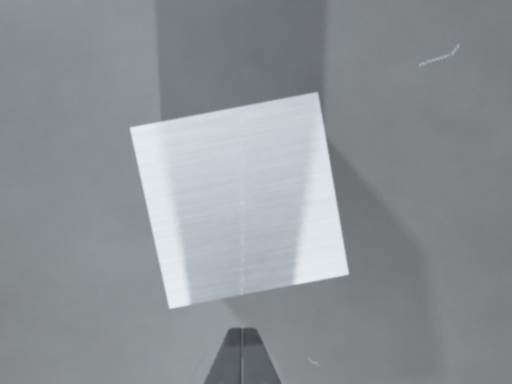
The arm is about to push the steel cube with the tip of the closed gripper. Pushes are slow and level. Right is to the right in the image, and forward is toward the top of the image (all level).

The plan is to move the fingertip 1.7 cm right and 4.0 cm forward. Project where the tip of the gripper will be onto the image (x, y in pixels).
[291, 223]

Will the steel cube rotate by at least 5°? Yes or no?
Yes

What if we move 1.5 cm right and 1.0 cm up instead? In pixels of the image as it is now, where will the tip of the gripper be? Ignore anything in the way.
[285, 343]
